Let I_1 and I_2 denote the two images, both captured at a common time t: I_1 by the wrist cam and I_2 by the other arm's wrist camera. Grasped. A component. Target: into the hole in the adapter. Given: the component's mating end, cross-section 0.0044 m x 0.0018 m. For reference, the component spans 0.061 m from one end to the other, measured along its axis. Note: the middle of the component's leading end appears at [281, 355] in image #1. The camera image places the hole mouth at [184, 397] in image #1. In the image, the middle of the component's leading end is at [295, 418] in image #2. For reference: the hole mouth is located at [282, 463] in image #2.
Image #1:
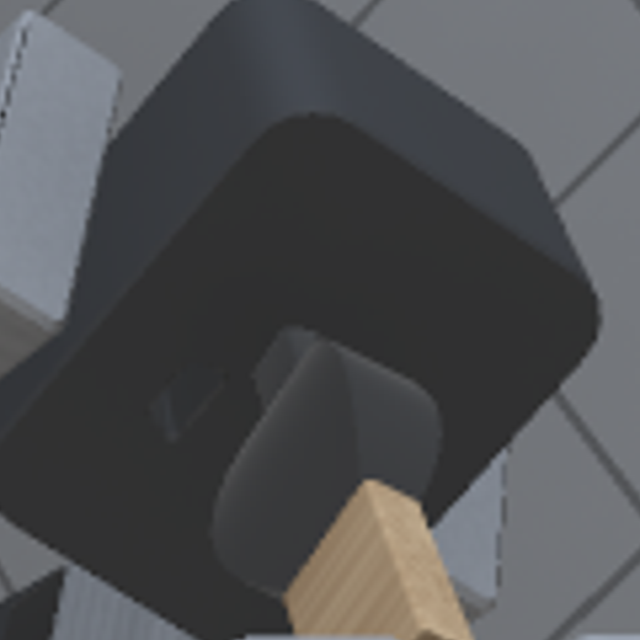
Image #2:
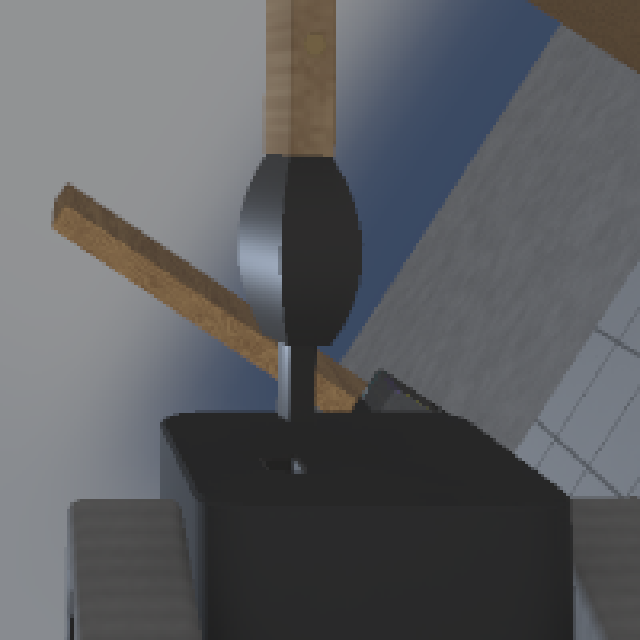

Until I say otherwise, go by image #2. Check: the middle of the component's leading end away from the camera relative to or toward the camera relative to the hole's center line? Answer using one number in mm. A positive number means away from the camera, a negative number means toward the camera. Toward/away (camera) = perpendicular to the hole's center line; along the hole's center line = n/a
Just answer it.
6.1

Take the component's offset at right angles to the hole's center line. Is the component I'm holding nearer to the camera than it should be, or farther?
It's farther than it should be.

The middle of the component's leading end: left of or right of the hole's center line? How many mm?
0.9 mm right

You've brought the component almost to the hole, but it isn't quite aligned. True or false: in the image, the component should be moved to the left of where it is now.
True

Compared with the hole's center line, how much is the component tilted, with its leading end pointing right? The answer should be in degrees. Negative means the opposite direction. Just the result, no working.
-1.5

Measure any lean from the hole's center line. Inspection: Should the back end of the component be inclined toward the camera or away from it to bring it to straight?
The back end should be inclined 2.1° toward the camera.

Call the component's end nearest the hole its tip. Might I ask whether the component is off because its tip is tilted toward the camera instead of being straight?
Yes
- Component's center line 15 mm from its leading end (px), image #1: [336, 510]
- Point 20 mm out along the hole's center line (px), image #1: [228, 615]
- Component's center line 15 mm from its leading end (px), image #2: [297, 205]
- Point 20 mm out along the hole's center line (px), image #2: [279, 166]
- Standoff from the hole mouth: 1.8 mm
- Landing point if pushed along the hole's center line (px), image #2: [295, 445]
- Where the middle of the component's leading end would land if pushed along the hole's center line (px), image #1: [276, 338]
